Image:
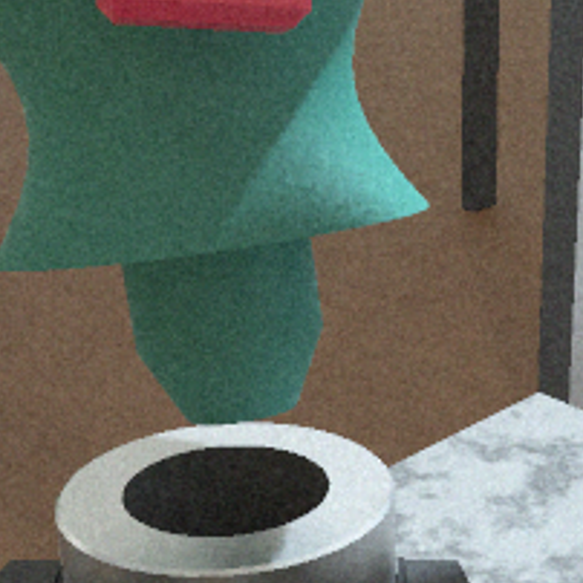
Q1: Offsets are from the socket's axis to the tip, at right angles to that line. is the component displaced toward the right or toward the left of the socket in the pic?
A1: toward the right
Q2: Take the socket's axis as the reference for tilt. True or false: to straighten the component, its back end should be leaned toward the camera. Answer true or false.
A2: true
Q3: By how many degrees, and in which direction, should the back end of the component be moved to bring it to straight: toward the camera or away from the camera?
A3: 11°, toward the camera
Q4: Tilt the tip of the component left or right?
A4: Left
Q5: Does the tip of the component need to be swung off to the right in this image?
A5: No.
